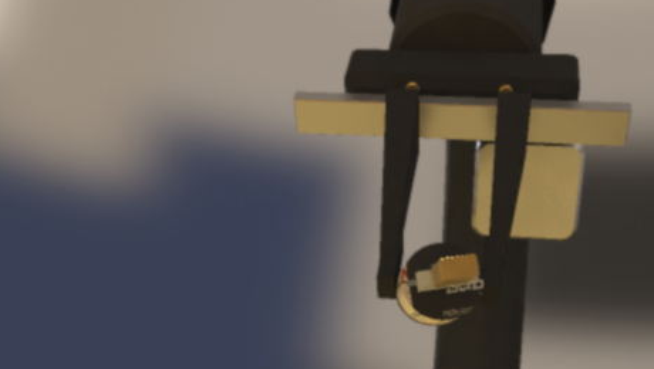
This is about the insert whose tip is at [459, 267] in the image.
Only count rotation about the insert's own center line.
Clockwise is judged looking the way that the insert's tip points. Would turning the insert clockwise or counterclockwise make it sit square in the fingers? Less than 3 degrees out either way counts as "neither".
counterclockwise
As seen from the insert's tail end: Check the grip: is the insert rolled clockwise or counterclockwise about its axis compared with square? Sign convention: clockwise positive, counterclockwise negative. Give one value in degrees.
13.2
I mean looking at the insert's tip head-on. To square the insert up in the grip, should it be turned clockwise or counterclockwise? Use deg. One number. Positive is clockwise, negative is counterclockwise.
13.2
